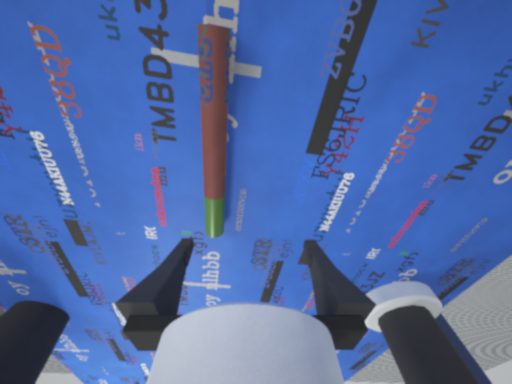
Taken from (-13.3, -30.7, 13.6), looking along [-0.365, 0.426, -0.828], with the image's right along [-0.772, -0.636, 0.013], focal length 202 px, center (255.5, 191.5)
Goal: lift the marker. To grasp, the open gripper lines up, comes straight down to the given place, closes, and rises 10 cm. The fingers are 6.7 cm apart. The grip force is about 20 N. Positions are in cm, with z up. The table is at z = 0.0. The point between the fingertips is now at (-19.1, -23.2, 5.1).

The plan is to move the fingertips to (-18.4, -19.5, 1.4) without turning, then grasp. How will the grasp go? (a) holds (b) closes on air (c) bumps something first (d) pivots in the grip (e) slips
e

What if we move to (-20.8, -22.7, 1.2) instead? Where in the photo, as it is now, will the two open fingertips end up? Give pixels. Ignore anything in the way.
(221, 216) and (303, 217)

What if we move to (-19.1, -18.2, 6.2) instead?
(152, 294) and (252, 294)

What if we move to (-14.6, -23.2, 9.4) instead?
(50, 278) and (241, 280)

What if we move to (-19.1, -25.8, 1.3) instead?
(225, 180) and (319, 182)

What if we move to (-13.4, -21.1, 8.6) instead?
(21, 276) and (189, 277)

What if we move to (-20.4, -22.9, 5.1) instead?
(209, 253) and (313, 254)

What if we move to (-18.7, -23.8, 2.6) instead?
(201, 206) and (298, 208)
